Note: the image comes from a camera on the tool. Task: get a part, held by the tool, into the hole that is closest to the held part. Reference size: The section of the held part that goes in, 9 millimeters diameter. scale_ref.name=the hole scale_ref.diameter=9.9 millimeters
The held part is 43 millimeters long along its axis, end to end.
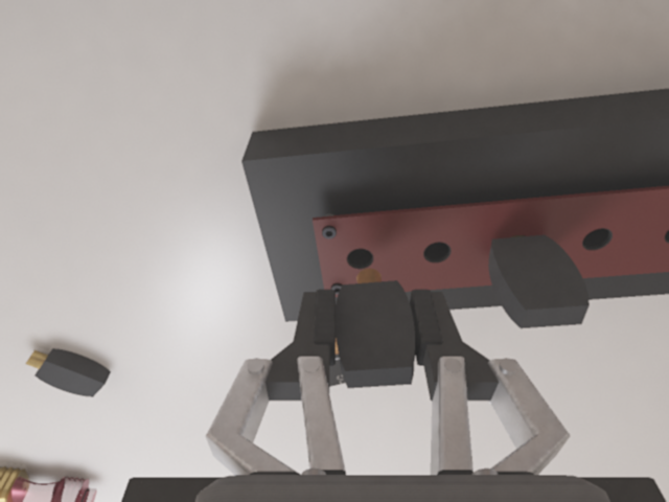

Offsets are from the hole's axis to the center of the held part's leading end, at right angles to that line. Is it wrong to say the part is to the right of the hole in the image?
No

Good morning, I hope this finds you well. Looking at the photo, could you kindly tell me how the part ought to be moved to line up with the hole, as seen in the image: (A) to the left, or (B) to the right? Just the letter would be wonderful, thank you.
A

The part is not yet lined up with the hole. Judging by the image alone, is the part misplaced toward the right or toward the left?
Toward the right
